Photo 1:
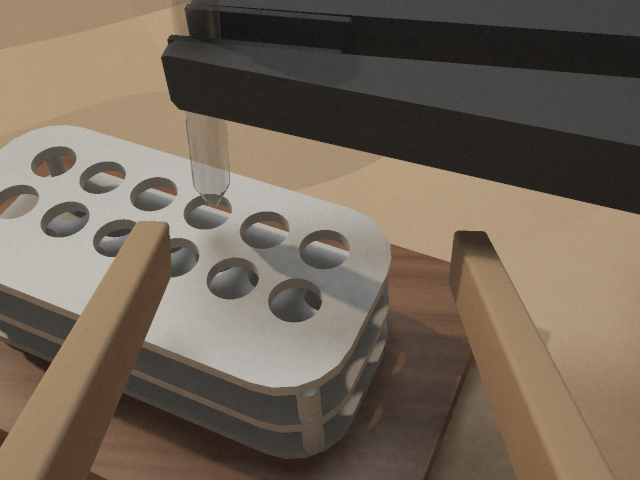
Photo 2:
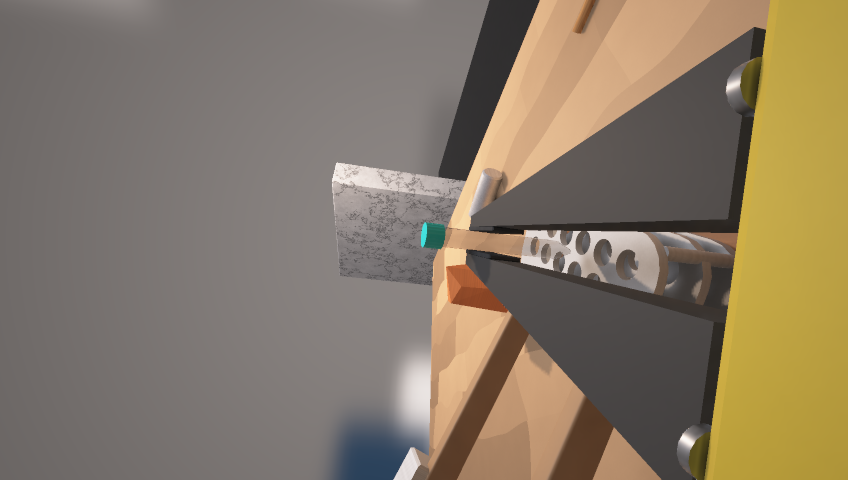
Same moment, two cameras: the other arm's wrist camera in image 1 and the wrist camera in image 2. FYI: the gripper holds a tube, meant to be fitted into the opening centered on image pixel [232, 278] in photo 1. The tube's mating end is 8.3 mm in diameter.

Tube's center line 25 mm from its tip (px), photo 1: (205, 120)
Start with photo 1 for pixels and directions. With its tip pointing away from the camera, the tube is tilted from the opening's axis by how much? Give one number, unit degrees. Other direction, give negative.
3
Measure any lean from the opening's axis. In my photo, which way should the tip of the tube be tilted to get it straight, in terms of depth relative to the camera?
Toward the camera
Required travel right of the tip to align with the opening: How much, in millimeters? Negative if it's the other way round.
0.6
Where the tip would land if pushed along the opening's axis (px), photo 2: (586, 253)
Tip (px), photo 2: (569, 251)
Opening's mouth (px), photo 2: (592, 286)
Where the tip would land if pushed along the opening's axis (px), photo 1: (219, 228)
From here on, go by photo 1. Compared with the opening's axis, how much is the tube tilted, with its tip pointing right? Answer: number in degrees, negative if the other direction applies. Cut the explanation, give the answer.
-5
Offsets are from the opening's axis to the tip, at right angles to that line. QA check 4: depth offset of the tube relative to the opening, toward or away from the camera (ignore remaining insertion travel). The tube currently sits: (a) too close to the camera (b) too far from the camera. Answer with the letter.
b
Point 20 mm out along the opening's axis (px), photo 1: (219, 217)
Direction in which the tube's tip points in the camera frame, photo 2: [0.97, 0.11, 0.22]
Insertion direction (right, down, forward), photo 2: [0.98, 0.12, 0.13]
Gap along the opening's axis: 8.4 mm
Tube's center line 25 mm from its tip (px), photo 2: (519, 245)
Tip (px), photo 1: (213, 203)
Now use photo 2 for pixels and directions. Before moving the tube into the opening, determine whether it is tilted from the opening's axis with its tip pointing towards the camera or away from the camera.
Away
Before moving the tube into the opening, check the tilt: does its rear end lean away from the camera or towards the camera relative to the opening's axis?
Towards
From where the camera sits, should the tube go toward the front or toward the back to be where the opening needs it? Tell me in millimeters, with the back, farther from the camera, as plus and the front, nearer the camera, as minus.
-6.4 mm
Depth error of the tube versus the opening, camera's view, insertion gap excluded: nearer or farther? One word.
farther
